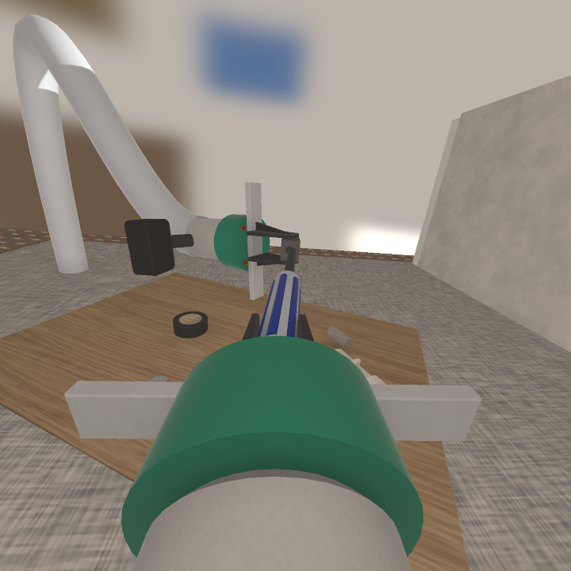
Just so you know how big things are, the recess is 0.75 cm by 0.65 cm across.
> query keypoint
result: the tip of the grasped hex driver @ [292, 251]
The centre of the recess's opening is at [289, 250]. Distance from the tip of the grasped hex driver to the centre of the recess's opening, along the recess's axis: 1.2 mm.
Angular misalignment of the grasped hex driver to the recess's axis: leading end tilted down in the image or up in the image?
up
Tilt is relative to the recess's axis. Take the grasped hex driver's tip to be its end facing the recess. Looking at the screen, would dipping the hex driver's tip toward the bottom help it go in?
Yes
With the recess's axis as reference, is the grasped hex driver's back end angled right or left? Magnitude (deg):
5° left
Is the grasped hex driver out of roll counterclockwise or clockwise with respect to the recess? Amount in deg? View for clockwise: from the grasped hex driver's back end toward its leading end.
Can't tell exactly from this view: probably between 5° clockwise and 26° counterclockwise. A closer look or another angle would help.
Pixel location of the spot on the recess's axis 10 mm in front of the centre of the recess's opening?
[289, 253]
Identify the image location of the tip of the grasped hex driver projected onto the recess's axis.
[289, 250]
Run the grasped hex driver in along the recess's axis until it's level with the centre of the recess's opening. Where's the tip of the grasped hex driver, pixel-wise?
[292, 250]
